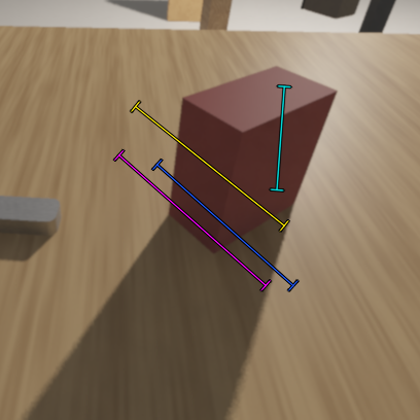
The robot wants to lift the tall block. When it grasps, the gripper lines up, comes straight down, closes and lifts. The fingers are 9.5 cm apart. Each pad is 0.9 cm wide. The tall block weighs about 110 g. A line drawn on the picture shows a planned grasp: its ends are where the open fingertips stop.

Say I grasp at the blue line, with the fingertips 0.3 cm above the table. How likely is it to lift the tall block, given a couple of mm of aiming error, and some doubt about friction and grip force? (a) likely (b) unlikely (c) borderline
a
